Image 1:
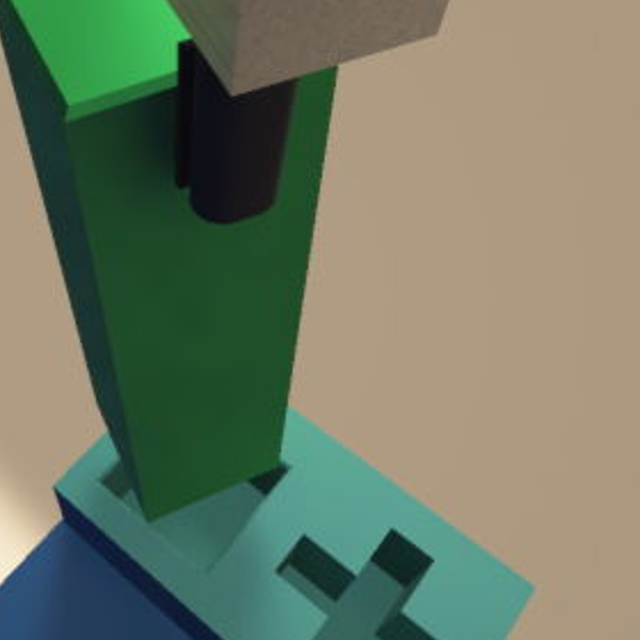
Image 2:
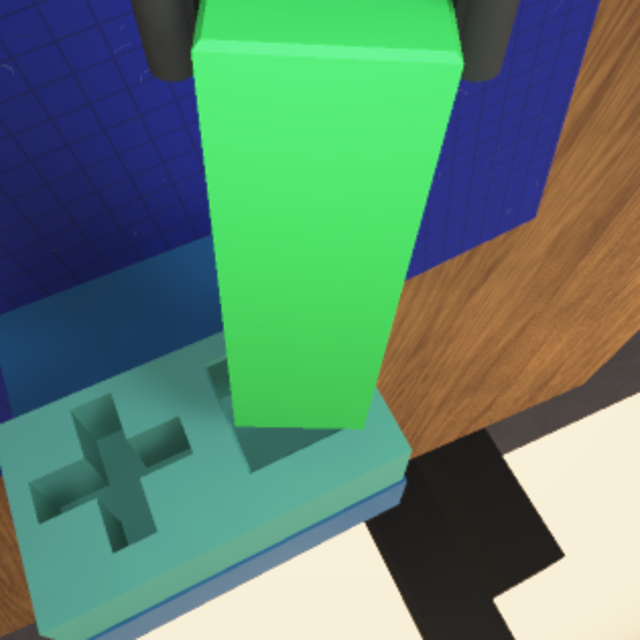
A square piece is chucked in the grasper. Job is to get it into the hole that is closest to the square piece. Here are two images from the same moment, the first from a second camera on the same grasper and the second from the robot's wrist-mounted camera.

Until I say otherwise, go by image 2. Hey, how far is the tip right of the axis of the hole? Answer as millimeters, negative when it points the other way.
6.5
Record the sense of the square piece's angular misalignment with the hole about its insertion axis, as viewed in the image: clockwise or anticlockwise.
clockwise
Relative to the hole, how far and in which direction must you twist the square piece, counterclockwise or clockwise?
Twist it 26° counterclockwise.
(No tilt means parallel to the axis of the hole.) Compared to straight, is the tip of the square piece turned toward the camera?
Yes
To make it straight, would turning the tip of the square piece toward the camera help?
No
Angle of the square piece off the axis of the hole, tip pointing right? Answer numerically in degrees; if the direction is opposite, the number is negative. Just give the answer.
-4
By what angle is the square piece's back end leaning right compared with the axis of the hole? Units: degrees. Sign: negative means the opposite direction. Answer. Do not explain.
4
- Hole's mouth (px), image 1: (194,474)
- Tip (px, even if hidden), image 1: (184,436)
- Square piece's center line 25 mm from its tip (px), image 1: (181,392)
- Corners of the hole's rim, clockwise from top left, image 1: (186,389), (289,468), (204,572), (99,481)
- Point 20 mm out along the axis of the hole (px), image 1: (197,447)
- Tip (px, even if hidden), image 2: (300,371)
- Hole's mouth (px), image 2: (282,391)
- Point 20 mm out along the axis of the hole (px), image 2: (279,366)
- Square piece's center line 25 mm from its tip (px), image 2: (303,332)
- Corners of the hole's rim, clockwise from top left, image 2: (206,366), (310,321), (361,417), (250,470)
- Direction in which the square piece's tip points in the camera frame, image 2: [-0.06, 0.58, 0.81]
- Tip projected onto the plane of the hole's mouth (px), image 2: (302,389)
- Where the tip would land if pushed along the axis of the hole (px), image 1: (183,456)
